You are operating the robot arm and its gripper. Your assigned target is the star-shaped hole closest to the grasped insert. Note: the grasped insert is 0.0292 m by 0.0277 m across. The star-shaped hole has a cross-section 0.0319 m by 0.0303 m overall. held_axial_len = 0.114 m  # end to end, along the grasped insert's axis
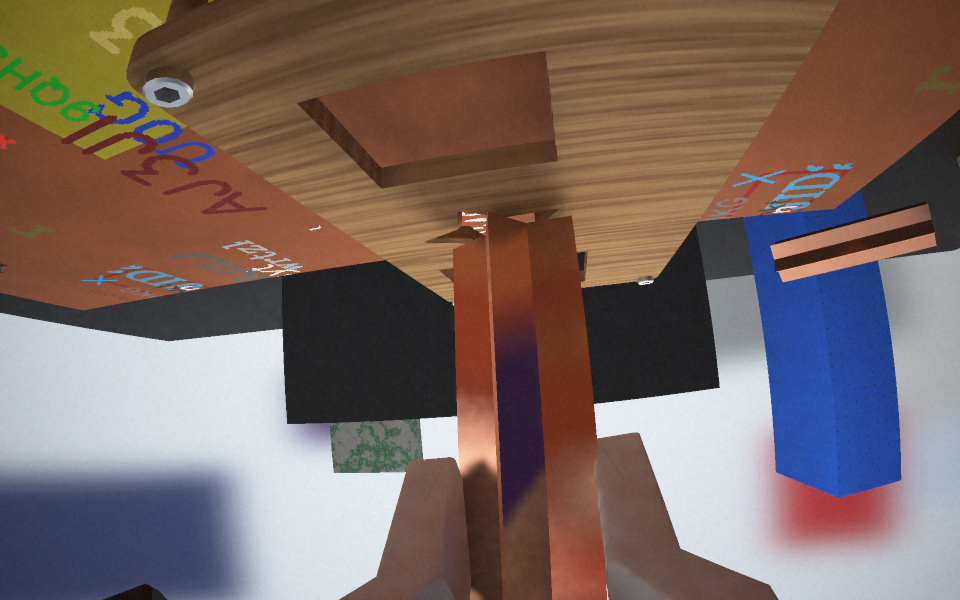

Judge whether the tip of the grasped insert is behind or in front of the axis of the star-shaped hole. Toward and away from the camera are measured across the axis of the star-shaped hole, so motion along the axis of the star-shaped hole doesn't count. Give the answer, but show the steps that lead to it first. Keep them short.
Tip at [518, 241], star-shaped hole at [497, 232]
Gap along the axis ≈ 4.3 mm
Pushed straight in, it lands at [516, 223]
Its miss has a component of 6.3 px toward the viewer
Scale that way ≈ 1.31 px/mm
Offset = 6.3 / 1.31 = 4.8 mm
Final answer: in front

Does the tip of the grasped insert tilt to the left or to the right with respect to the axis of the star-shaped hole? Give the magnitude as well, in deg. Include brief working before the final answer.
Tip at [518, 241]
50 mm back along its center line: [534, 467]
If it were straight, that would be at [539, 464]
The difference has a component of 6.4 px to the left
At about 4.81 px/mm, that's 6.4 / 4.81 = 1.3 mm
Its rear end leans asin(1.3 / 50) = 1° that way, so its tip points to the right
Final answer: right, 1°

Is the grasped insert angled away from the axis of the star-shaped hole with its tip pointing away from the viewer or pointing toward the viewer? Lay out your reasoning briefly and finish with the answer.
If it were straight, the grasped insert would be seen about 74° from end-on
It's seen about 62° from end-on
Its rear end leans 74 - 62 = 12° toward the viewer, so its tip points away from the viewer
Final answer: away
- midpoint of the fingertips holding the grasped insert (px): [528, 482]
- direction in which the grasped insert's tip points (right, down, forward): [-0.04, -0.93, 0.37]
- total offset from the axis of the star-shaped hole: 6.7 mm
